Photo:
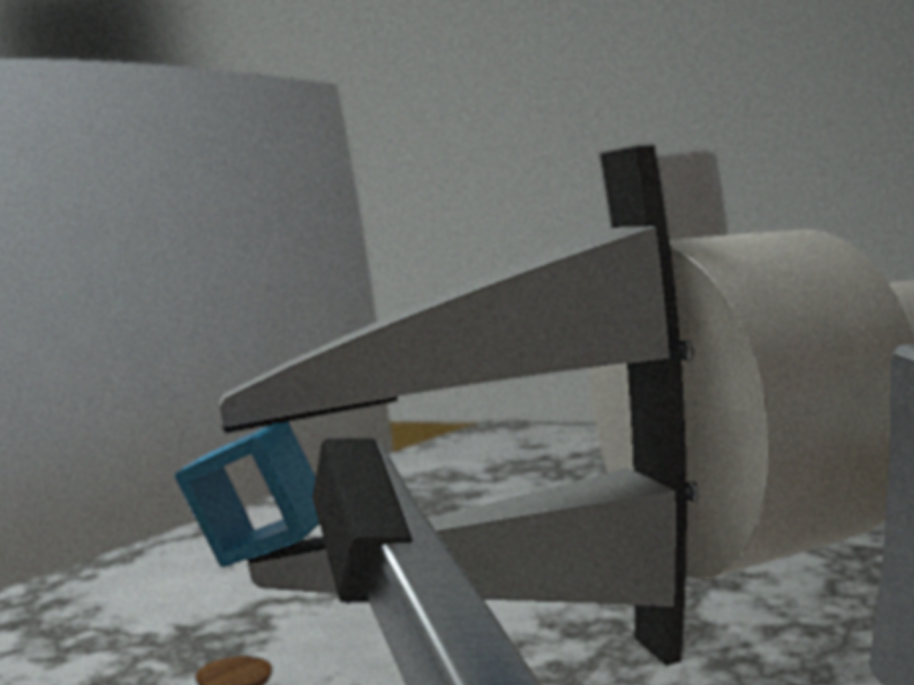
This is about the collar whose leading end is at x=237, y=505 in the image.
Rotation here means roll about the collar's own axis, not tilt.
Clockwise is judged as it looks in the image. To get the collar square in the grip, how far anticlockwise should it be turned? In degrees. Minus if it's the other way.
-19
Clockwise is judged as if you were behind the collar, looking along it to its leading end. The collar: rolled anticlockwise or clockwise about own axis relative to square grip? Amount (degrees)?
Clockwise, 19 degrees
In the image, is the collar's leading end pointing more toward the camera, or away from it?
Toward
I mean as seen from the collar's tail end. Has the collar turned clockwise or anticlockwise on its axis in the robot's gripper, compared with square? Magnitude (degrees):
Clockwise, 19 degrees
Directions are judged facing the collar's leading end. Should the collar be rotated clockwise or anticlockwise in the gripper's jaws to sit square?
Clockwise
